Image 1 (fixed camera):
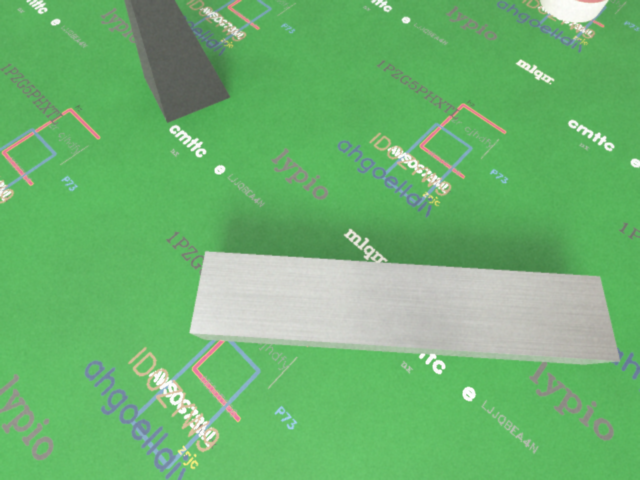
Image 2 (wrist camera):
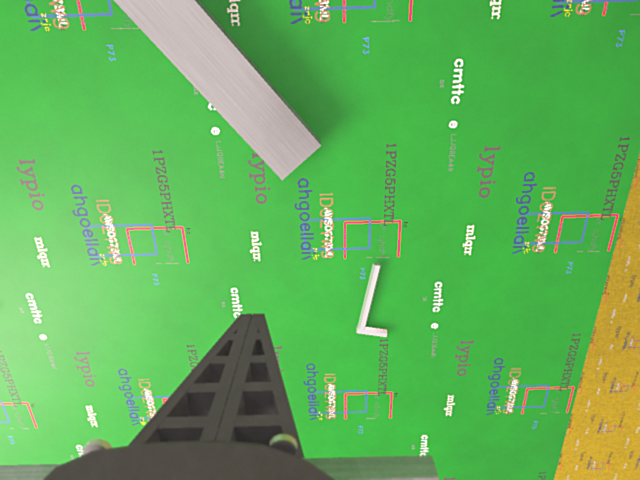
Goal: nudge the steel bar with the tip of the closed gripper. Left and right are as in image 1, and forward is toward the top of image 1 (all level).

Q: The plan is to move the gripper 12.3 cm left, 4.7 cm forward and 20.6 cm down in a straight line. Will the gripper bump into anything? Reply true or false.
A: true
